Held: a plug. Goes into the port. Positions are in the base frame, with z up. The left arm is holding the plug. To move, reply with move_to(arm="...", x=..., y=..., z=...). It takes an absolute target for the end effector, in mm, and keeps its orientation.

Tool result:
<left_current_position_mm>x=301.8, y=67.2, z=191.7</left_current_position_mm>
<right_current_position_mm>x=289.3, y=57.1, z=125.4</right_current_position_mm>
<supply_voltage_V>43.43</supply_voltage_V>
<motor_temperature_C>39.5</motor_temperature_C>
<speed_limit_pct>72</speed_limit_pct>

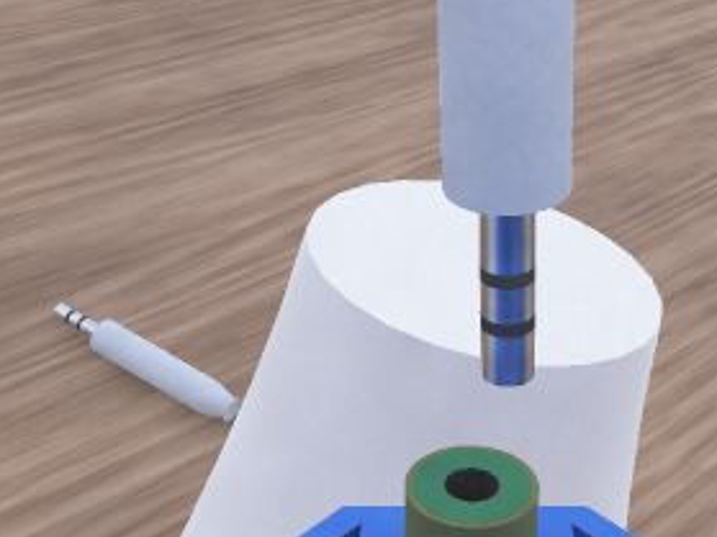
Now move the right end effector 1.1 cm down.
move_to(arm="right", x=289.3, y=57.1, z=114.4)
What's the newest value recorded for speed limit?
72%
